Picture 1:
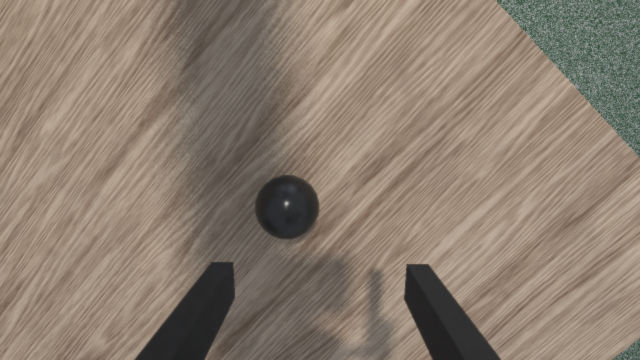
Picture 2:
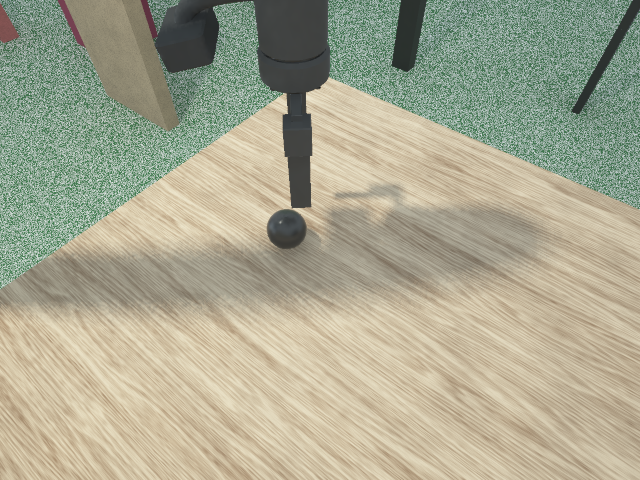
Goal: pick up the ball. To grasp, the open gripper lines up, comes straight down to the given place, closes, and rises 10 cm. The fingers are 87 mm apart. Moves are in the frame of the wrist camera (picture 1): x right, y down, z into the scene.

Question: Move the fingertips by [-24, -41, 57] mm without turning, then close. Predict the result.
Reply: It's held firmly, and lifts cleanly.

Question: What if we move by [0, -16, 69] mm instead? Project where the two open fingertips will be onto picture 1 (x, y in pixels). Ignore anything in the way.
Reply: [262, 225] and [377, 226]

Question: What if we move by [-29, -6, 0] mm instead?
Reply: [177, 266] and [346, 268]

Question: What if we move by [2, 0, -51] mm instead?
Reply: [197, 330] and [455, 332]

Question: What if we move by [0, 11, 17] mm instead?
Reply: [244, 287] and [395, 288]

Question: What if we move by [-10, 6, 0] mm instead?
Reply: [215, 289] and [384, 290]

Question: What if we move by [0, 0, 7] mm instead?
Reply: [239, 273] and [400, 275]

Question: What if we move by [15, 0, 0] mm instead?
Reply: [264, 278] and [433, 280]

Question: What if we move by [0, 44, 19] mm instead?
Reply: [245, 343] and [394, 344]
